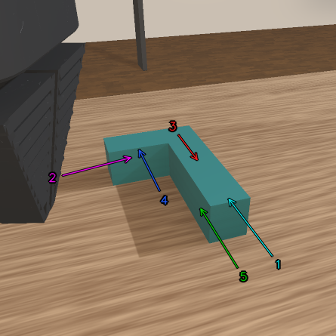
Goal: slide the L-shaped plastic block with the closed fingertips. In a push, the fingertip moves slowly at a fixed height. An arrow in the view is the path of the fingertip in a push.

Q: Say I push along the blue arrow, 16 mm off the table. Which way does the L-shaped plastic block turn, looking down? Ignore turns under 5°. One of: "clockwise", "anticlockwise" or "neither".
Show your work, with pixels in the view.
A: The push goes from [159, 190] to [139, 150].
In the view, it goes mostly up.
The center of mass is at [179, 169]. Projected to the push's height, it's at [178, 163].
The push's line passes left of the center of mass.
Pushing up, left of the center of mass, turns it clockwise.
Answer: clockwise
